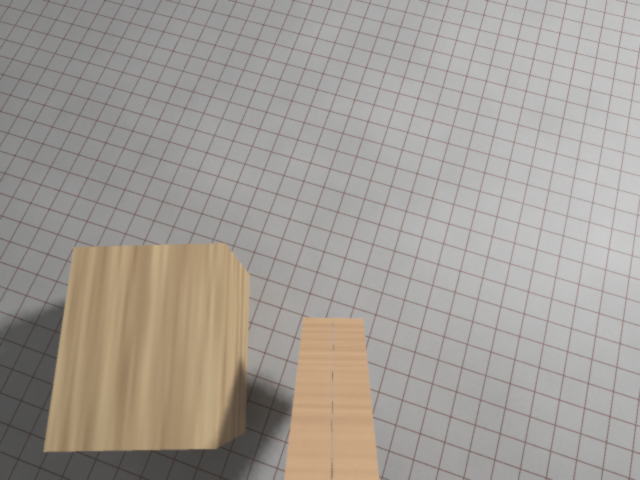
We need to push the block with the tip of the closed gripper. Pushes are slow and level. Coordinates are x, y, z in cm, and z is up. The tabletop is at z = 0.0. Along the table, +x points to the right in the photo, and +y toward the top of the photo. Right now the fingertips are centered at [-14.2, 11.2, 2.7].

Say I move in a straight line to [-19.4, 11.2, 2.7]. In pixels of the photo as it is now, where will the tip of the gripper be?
[160, 345]

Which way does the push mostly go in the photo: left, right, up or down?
left

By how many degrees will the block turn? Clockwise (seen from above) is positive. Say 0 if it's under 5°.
0
